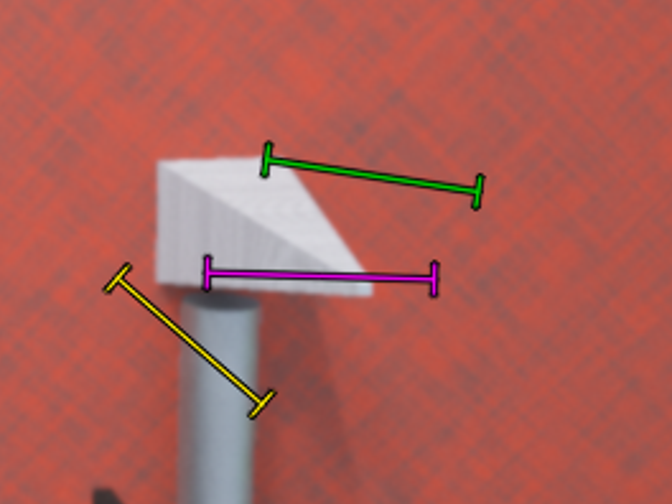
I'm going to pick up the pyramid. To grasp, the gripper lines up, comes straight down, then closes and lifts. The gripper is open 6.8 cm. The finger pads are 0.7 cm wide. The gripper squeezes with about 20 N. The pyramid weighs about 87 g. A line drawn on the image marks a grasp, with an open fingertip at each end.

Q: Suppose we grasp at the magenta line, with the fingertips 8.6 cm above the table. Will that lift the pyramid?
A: Yes
